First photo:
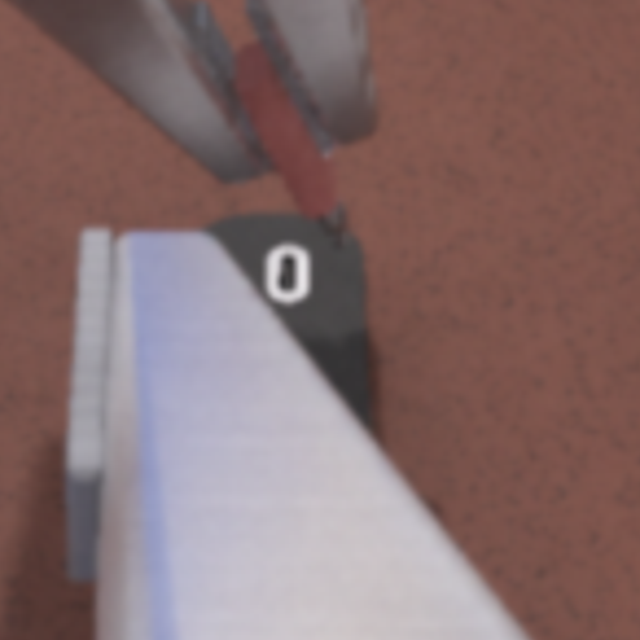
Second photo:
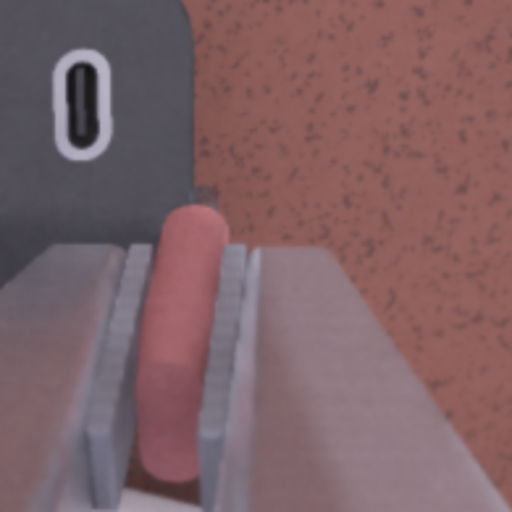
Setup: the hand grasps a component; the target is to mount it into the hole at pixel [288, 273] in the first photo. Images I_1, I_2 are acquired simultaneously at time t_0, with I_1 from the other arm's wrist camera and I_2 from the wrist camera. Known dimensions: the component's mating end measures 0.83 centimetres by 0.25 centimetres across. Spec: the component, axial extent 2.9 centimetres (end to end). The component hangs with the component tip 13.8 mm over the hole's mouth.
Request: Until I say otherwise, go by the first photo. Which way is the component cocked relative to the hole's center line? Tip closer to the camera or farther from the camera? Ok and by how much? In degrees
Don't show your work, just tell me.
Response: 0°
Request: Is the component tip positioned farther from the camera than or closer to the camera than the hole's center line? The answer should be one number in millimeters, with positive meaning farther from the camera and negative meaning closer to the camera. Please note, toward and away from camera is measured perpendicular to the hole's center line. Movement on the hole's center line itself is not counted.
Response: -7
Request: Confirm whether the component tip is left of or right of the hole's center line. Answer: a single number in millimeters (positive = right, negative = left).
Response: 7
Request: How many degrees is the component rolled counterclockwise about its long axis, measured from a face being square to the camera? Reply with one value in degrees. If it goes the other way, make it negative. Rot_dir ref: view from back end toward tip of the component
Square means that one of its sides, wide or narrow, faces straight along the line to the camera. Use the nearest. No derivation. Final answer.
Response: -15
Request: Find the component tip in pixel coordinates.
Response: (340, 228)
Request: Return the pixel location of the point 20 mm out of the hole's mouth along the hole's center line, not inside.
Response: (285, 162)
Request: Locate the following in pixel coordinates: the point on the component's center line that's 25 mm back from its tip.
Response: (265, 89)
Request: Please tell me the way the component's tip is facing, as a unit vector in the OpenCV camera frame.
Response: [0.44, 0.76, 0.47]
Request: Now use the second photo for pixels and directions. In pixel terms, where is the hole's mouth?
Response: (82, 105)
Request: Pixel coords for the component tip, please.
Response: (204, 226)
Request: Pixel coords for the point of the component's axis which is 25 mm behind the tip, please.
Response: (177, 389)
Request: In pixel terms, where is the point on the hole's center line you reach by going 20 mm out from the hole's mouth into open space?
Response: (140, 202)
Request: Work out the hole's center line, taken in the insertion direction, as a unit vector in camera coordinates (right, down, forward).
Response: [-0.37, -0.38, 0.85]
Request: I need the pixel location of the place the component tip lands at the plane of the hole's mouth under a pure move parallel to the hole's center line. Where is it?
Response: (160, 159)
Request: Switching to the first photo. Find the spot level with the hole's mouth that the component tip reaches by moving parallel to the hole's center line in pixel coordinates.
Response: (340, 305)
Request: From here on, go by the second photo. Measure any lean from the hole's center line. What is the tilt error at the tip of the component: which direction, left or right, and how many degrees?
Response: Right, 23°
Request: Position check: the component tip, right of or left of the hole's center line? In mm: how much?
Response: Right, 7 mm
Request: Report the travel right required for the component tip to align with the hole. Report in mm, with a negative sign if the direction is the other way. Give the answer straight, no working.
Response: -7
